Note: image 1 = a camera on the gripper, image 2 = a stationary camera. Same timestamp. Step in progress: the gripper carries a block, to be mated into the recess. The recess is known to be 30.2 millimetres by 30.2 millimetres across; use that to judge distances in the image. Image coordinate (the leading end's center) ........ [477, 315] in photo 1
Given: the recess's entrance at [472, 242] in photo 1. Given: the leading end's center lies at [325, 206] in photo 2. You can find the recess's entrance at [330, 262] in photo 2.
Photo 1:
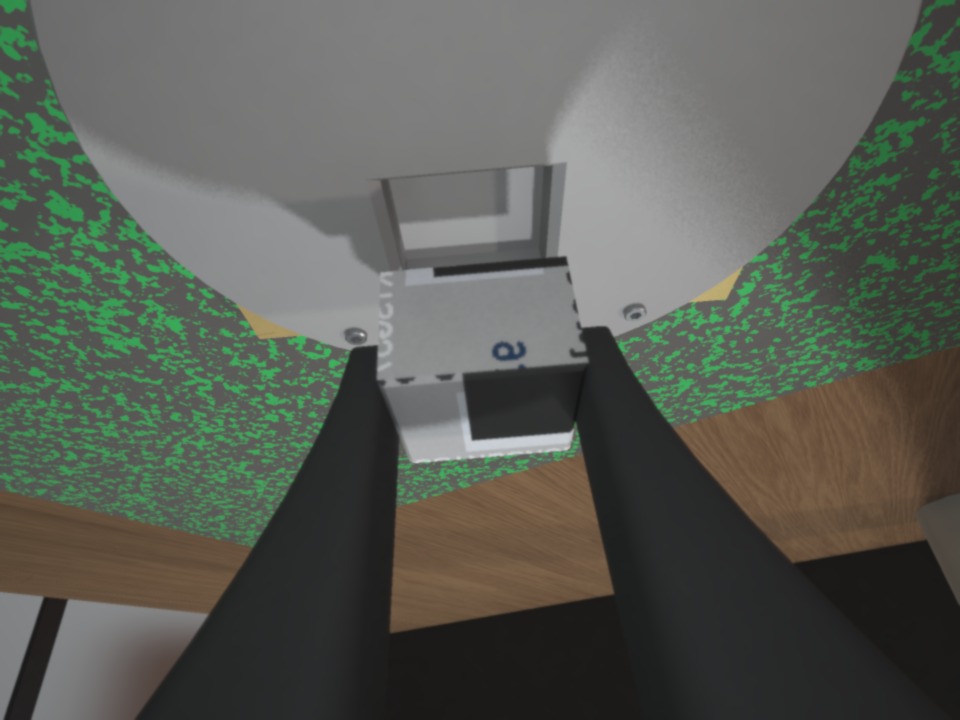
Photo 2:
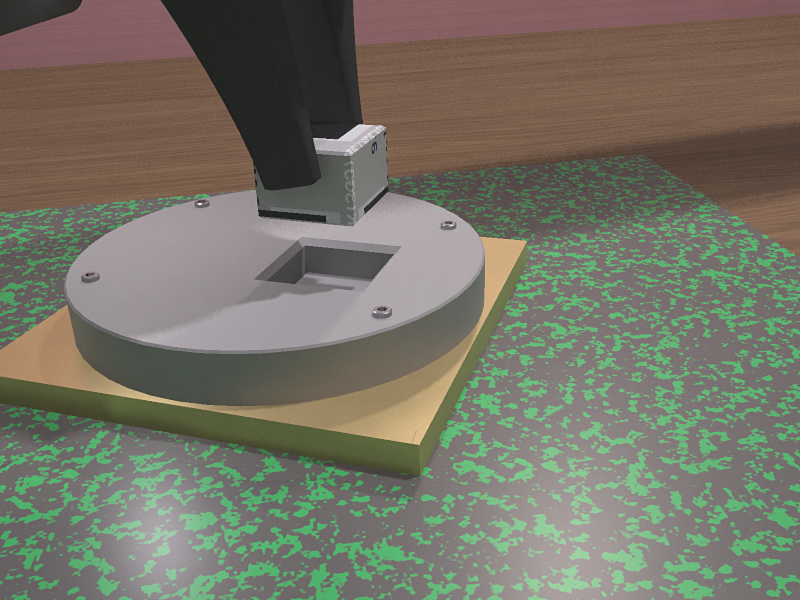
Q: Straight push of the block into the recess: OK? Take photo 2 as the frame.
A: Yes. It's lined up and straight, so guide it straight in.
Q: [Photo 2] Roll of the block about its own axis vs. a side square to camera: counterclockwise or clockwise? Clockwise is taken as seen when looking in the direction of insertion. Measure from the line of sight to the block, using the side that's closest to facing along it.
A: clockwise
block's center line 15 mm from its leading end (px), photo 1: [484, 389]
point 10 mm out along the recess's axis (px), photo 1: [475, 282]
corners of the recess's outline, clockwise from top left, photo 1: [379, 188], [554, 172], [545, 286], [407, 298]
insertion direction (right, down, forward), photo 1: [-0.07, -0.84, 0.54]
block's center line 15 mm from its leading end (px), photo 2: [322, 156]
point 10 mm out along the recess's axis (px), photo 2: [328, 231]
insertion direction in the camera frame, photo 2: [0.03, 0.90, 0.43]
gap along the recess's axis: 18 mm
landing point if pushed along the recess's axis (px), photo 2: [329, 262]
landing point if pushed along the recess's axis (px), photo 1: [471, 242]
